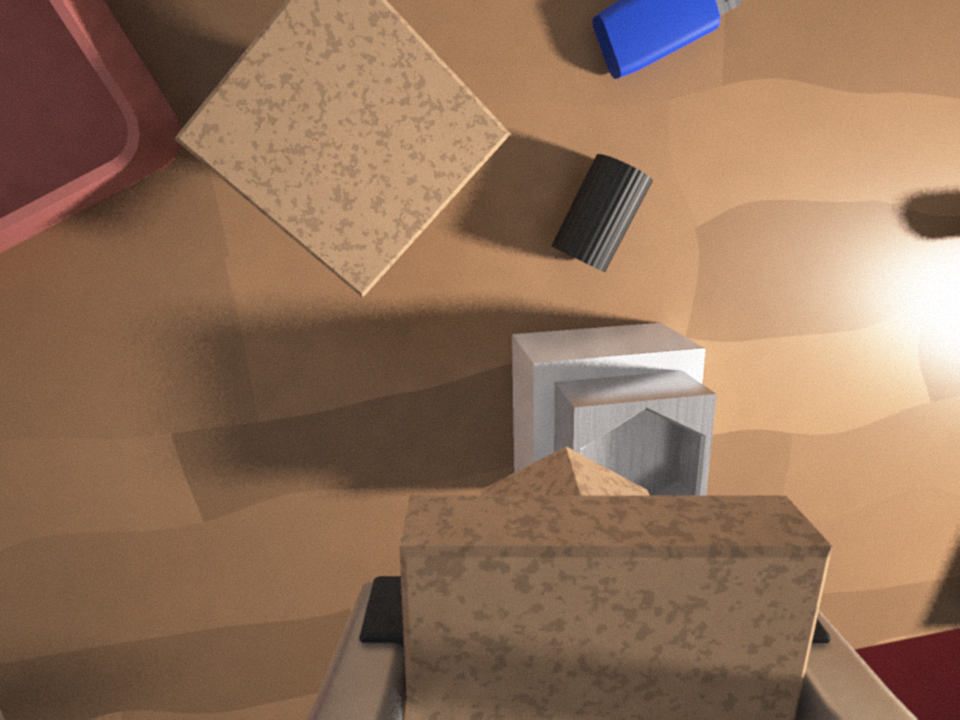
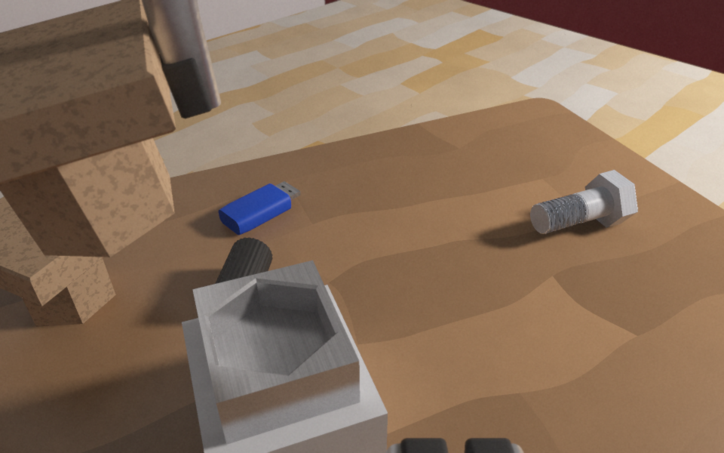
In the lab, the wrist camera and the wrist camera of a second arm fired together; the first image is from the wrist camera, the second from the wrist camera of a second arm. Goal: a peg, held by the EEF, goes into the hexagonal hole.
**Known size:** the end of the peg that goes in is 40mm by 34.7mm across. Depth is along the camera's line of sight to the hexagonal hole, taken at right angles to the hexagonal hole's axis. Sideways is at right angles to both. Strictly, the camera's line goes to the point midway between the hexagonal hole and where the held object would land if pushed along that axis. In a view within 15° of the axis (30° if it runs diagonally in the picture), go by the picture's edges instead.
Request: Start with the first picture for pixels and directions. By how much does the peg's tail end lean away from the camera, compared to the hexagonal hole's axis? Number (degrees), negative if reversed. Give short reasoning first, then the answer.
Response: Leading end at x=561, y=530
30 mm back along its center line: x=585, y=635
If it were straight, that would be at x=612, y=634
The difference has a component of 12.3 px toward the camera
At about 4.58 px/mm, that's 12.3 / 4.58 = 2.7 mm
Its tail end leans asin(2.7 / 30) = 5° that way, so its leading end points away from the camera
So: -5

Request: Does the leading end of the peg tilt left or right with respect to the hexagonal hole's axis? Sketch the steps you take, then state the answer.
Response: Leading end at x=561, y=530
30 mm back along its center line: x=585, y=635
If it were straight, that would be at x=612, y=634
The difference has a component of 22.5 px left
At about 5.94 px/mm, that's 22.5 / 5.94 = 3.8 mm
Its tail end leans asin(3.8 / 30) = 7° that way, so its leading end points right
So: Right

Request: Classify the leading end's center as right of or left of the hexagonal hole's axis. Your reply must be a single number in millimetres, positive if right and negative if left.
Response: -24.2

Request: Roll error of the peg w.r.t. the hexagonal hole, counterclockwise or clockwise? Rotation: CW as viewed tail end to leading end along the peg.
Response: Clockwise

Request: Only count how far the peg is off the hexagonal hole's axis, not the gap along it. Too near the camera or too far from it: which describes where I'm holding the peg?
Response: Too near the camera.

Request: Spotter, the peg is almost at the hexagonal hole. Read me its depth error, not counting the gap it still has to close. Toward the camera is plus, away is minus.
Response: +32.3 mm
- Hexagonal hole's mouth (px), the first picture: x=642, y=475
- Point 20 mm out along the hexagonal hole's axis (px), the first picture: x=672, y=513
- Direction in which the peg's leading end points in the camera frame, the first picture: [0.00, -0.31, 0.95]
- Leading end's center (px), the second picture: x=110, y=212
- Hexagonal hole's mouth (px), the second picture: x=270, y=322
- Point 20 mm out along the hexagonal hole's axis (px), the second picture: x=263, y=276
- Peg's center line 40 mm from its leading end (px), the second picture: x=38, y=82
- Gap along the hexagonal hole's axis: 42.9 mm
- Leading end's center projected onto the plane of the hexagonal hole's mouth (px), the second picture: x=146, y=319
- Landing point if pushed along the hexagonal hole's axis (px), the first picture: x=518, y=441

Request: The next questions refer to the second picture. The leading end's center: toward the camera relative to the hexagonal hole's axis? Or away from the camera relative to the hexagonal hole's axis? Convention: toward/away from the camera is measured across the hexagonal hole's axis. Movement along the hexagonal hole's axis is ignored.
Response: Away

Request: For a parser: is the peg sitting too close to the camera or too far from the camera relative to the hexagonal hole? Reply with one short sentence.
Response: It is too far from the camera.
